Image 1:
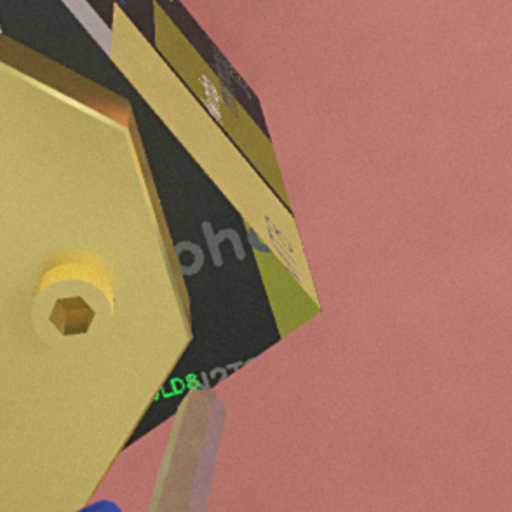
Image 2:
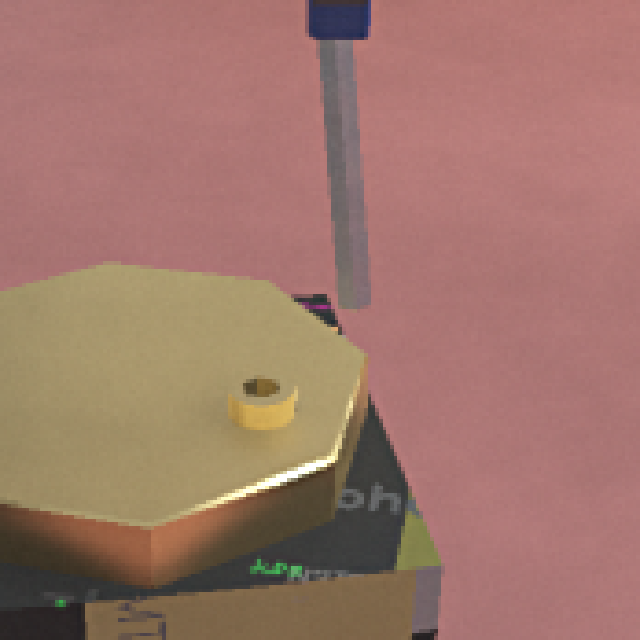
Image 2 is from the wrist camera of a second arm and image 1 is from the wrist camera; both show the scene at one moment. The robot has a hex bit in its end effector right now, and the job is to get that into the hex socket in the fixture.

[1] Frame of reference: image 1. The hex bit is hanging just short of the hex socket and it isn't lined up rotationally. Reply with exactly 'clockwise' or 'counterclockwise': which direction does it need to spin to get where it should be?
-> counterclockwise

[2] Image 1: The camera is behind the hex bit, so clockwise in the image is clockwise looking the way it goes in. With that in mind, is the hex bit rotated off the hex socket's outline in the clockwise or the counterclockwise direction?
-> It's rotated off in the clockwise direction.

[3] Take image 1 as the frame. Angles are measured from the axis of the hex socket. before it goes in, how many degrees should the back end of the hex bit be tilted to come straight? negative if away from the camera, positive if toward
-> -7°

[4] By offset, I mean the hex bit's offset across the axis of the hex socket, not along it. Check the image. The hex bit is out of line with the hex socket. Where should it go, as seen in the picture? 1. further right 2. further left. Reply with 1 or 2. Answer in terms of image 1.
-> 2

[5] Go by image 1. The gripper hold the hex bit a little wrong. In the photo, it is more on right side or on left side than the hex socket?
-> Right side

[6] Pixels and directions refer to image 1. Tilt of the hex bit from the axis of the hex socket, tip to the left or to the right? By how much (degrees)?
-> right, 10 degrees

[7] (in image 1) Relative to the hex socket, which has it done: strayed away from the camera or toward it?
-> away

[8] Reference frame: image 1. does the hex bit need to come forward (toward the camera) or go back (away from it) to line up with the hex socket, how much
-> forward, 0.8 mm
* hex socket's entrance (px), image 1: (72, 316)
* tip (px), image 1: (202, 408)
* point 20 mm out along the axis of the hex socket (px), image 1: (62, 405)
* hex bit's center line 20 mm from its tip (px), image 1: (178, 503)
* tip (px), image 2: (355, 305)
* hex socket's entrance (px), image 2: (261, 387)
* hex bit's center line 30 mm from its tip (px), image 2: (339, 96)
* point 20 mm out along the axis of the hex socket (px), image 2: (261, 271)
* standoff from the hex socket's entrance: 19.1 mm
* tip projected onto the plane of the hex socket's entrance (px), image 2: (351, 417)
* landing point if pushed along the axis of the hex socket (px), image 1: (195, 322)
